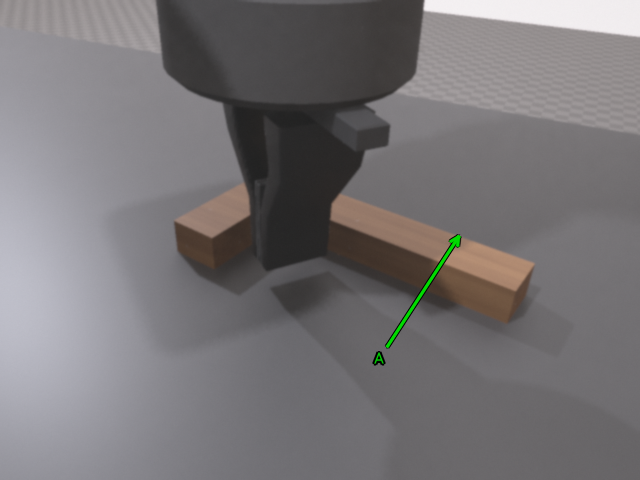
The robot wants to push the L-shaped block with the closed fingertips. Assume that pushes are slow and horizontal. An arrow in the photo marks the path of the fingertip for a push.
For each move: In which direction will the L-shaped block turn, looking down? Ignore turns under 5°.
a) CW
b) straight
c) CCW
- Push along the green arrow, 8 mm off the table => c
